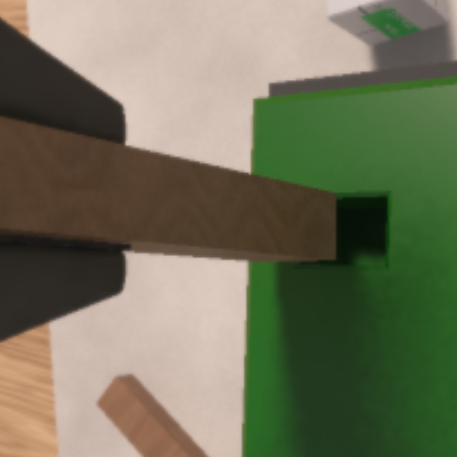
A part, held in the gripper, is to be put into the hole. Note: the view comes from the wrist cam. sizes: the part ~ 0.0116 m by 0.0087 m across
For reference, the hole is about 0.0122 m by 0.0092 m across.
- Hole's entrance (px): (340, 231)
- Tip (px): (296, 228)
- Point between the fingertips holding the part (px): (103, 201)
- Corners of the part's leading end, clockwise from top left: (258, 199), (337, 193), (337, 260), (258, 262)
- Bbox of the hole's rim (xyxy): [297, 195, 386, 265]
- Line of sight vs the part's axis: 28 deg
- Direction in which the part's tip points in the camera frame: [0.64, 0.01, 0.77]
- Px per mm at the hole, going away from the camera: 7.0
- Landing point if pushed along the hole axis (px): (311, 230)
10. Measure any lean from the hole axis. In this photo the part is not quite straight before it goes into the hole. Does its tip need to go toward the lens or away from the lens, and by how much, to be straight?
Away from the lens, 3°
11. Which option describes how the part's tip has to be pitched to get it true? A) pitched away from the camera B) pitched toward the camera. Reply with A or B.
A
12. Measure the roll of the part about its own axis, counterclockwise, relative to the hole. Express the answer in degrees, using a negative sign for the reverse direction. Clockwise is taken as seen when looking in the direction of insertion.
2
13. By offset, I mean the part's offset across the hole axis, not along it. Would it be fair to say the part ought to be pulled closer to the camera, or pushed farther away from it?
pulled
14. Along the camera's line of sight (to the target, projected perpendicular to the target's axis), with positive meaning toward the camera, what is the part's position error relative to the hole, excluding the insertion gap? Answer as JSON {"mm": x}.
{"mm": -4.2}
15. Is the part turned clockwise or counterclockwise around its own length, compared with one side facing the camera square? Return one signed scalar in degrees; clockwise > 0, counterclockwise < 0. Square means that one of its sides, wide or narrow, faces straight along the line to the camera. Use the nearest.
-10
